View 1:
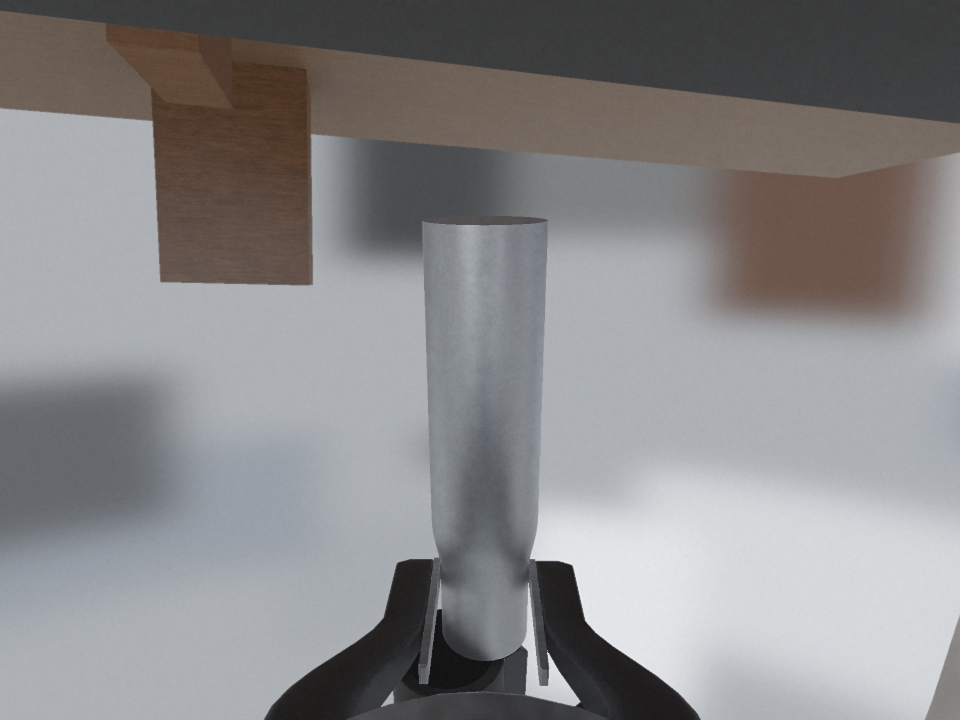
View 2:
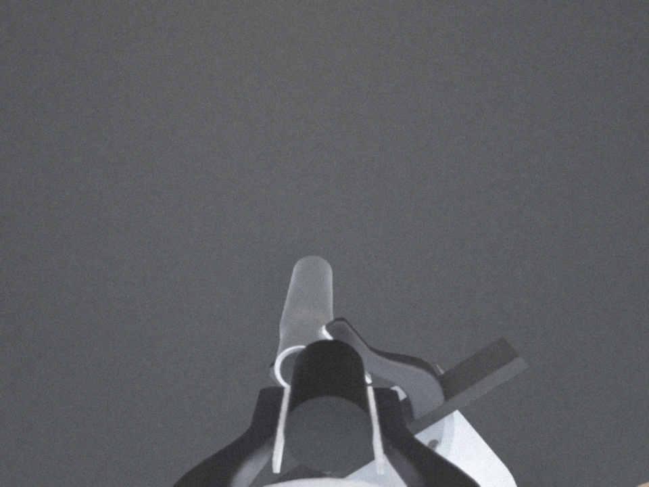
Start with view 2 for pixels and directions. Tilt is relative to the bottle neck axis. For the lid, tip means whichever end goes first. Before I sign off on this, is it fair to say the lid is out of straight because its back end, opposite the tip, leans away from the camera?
No

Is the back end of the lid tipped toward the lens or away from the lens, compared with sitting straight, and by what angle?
Toward the lens, 2.1°

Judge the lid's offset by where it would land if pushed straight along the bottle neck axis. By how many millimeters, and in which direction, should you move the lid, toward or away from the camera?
1.1 mm away from the camera

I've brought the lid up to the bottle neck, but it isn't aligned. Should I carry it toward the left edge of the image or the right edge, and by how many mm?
The left edge, 9.3 mm

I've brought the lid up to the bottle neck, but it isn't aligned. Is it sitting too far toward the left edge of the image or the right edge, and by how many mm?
The right edge, 9.3 mm

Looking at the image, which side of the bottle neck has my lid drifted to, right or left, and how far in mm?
Right, 9.3 mm
